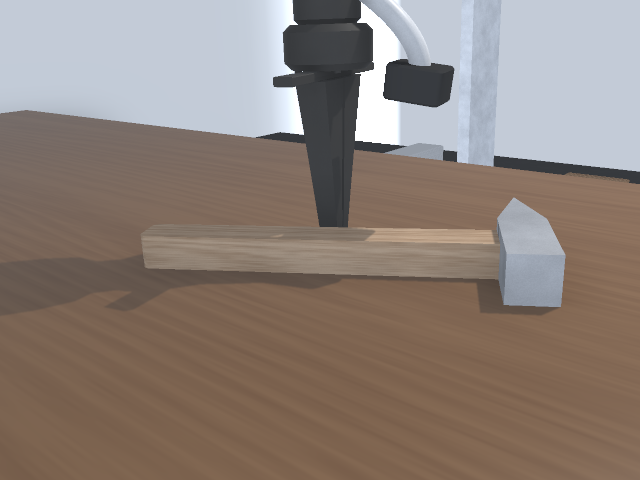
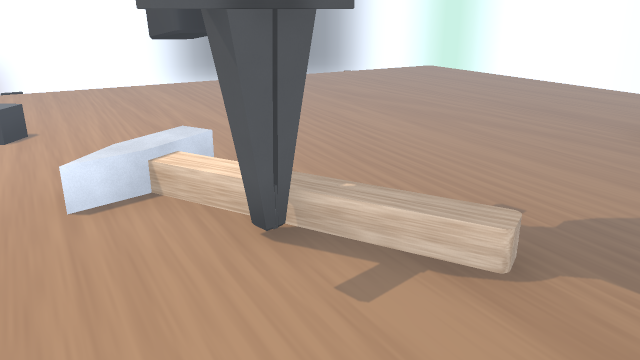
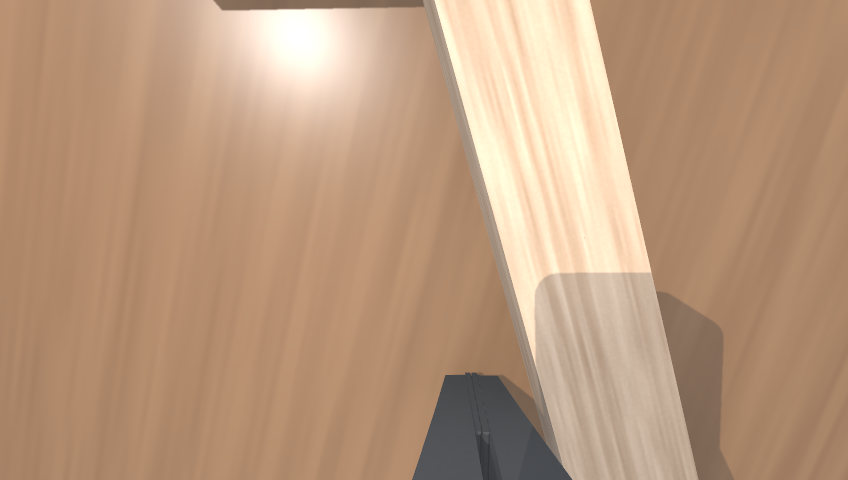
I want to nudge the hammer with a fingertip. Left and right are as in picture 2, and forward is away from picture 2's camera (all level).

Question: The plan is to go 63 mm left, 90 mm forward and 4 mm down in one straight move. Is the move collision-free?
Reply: No.
